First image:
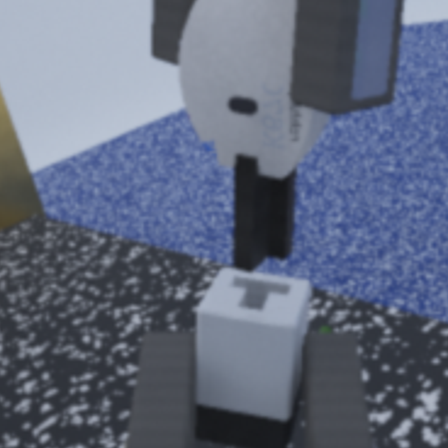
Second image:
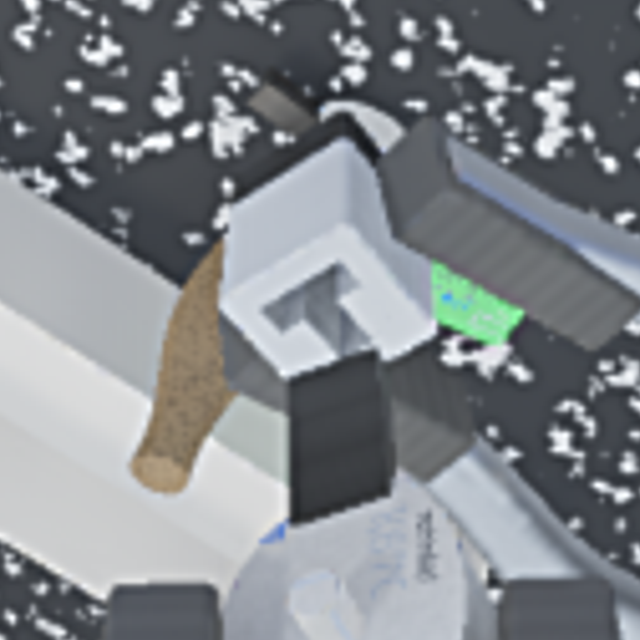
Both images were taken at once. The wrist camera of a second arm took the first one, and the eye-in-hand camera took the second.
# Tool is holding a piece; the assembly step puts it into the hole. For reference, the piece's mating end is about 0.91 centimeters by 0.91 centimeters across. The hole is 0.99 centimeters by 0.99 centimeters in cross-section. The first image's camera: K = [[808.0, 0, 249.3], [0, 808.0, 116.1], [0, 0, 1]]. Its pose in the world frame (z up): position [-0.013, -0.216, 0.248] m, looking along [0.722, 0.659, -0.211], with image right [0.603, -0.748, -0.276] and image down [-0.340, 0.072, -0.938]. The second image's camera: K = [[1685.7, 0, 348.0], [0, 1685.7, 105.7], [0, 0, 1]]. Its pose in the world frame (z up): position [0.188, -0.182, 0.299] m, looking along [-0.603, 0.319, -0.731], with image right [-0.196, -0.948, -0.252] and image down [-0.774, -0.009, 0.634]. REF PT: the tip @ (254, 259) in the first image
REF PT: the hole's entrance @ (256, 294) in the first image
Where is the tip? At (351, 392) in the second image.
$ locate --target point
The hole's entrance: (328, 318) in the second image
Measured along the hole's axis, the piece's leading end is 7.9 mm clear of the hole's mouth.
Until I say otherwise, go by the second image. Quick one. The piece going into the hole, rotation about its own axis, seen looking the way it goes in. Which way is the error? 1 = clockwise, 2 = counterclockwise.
1

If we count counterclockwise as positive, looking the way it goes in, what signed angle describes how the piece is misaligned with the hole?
-13°

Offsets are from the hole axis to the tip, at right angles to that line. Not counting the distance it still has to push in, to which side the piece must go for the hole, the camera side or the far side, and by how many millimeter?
To the camera side, 3 mm.

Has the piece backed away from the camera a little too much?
Yes

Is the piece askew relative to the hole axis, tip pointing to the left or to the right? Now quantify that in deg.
left, 1°

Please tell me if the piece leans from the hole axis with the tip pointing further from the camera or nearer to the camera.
nearer
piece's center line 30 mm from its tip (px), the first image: (260, 73)
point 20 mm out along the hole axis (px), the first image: (263, 178)
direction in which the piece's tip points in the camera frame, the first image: [-0.02, 0.94, 0.33]
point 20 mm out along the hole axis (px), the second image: (327, 452)
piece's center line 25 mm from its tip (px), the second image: (360, 597)
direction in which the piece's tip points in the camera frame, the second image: [-0.03, -0.53, 0.85]
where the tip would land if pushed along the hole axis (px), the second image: (350, 342)
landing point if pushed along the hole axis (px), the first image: (252, 304)

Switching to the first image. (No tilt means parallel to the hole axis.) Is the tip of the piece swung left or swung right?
It's swung right.

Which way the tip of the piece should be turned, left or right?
It should be turned to the left.
